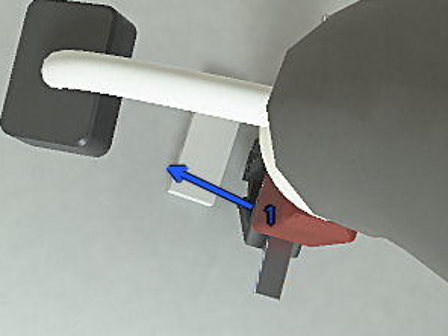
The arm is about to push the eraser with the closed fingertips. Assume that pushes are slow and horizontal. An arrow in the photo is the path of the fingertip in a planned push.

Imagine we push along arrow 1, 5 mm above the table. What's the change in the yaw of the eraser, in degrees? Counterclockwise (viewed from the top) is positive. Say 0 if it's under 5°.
-56
